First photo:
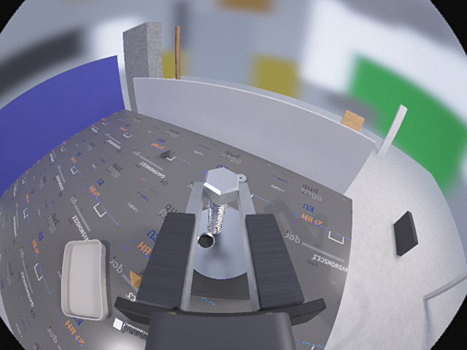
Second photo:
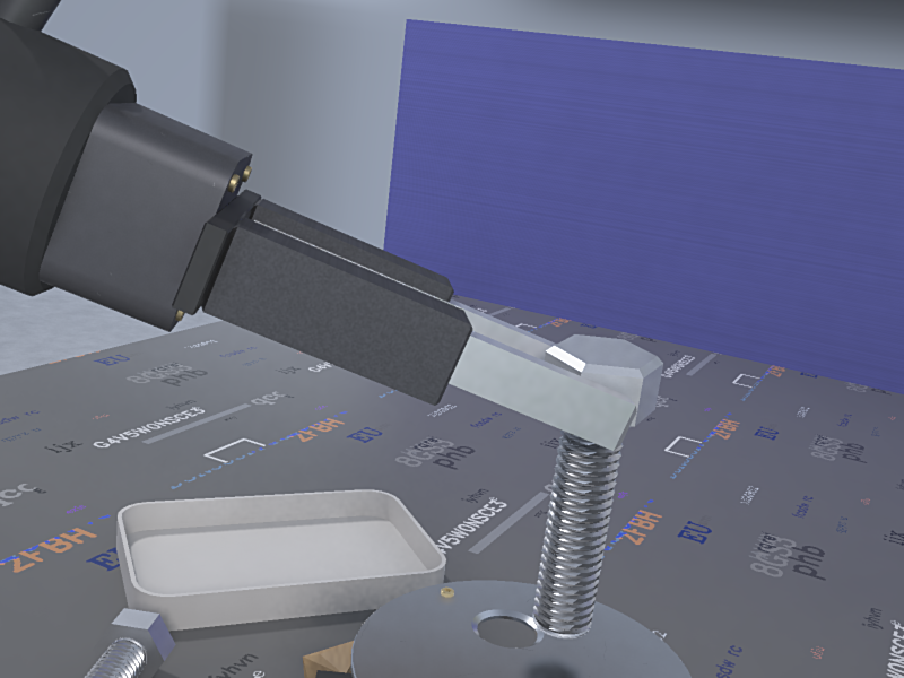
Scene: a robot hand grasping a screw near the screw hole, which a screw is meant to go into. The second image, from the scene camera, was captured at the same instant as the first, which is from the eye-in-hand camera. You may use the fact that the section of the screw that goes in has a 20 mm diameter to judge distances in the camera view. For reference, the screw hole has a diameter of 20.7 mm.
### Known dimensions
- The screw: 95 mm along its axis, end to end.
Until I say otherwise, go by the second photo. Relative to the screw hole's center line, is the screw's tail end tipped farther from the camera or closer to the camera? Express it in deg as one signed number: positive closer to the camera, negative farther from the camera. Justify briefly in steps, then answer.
If it were straight, the screw would be seen about 61° from end-on
It's seen about 58° from end-on
Its tail end leans 61 - 58 = 3° closer to the camera, so its tip points farther from the camera
So: +3
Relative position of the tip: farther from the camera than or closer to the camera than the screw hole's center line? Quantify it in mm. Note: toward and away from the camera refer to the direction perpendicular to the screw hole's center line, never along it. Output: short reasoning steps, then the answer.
The second photo: tip at (561, 622), screw hole at (507, 628)
The first photo: tip at (214, 228), screw hole at (205, 240)
Let g be the gap along the axis, d the offset away from the second photo's camera, and s the offset to the right in the second photo
s ≈ 17.2 mm
In the second photo it looks 4.5 mm out along the axis: 0.87 g + 0.49 d - 0.01 s = 4.5
In the first photo it looks 12.7 mm across the axis (right is positive): -0.93 d + 0.36 s = 12.7
Solving: g = 9.3 mm, d = -7.0 mm
So: Closer, 7.0 mm
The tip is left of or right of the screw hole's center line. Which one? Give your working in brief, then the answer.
Tip at (561, 622), screw hole at (507, 628)
Gap along the axis ≈ 9.5 mm
Pushed straight in, it lands at (557, 648)
Its miss has a component of 51.6 px right
Scale that way ≈ 3.0 px/mm
Offset = 51.6 / 3.0 = 17.2 mm
So: Right
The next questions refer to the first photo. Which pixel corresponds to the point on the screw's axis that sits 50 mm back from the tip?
(217, 207)
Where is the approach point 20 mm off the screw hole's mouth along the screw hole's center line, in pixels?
(205, 234)
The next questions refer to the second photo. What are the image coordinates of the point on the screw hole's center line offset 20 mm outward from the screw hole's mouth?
(515, 574)
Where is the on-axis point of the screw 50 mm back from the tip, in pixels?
(583, 485)
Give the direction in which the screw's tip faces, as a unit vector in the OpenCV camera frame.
[-0.11, 0.95, 0.31]
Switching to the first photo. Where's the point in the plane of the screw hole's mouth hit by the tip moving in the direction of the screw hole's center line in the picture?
(214, 231)
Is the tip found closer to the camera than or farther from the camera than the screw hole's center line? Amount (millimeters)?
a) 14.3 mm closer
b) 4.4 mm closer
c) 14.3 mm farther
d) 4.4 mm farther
c
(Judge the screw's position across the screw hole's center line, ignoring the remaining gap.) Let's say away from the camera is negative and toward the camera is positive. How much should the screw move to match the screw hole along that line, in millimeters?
+14.3 mm
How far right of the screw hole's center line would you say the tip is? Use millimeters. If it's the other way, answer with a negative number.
+11.8
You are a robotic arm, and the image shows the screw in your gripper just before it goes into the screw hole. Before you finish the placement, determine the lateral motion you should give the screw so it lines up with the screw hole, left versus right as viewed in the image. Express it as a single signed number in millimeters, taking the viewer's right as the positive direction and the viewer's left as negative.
-11.8 mm
